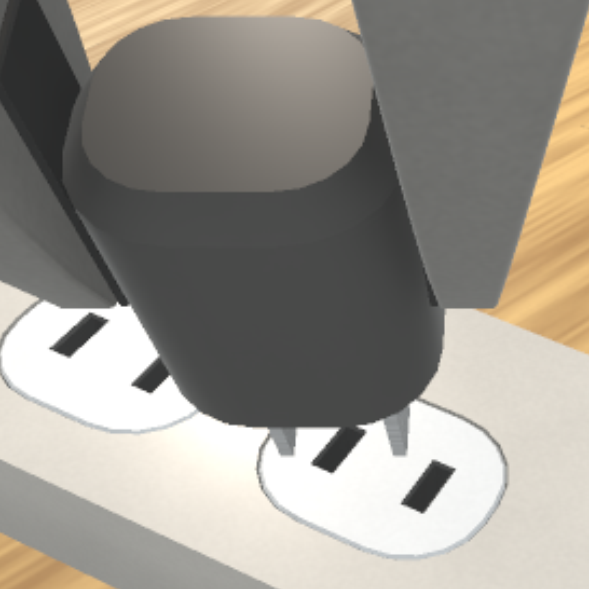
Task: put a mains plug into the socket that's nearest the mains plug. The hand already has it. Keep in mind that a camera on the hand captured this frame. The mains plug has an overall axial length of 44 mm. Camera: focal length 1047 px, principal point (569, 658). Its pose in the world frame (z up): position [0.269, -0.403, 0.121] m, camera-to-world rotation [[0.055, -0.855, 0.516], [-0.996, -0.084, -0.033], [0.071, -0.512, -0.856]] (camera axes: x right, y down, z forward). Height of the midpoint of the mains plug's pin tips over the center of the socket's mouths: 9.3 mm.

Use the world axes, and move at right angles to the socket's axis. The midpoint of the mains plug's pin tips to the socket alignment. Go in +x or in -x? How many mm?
+x, 3.6 mm

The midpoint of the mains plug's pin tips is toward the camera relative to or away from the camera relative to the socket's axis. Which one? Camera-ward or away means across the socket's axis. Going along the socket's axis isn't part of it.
toward

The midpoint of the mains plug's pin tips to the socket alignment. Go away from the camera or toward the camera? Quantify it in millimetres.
away, 2.8 mm

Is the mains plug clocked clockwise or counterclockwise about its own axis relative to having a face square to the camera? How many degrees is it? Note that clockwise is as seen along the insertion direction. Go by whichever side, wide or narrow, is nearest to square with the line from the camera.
clockwise, 21°

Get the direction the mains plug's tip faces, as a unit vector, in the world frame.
[0.17, -0.06, -0.98]

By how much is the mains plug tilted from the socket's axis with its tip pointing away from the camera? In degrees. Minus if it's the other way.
8

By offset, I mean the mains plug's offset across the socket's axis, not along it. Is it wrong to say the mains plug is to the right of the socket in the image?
Yes

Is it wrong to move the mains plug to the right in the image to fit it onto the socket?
No

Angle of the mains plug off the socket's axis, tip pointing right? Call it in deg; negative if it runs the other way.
6

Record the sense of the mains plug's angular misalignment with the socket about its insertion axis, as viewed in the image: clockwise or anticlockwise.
anticlockwise

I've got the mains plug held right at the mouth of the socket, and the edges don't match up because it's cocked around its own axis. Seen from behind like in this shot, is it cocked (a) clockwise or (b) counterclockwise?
b

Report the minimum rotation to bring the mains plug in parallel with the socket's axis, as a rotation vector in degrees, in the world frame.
[4, 10, 0]

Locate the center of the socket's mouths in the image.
(383, 466)

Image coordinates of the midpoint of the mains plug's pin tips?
(346, 434)

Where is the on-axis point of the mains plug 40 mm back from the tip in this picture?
(245, 146)

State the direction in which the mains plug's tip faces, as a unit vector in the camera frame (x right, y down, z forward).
[0.00, 0.37, 0.93]

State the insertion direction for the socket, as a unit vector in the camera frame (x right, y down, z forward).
[-0.07, 0.51, 0.86]

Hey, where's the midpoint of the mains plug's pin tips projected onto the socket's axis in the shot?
(377, 413)

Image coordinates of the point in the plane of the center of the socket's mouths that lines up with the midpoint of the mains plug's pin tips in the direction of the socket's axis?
(355, 487)
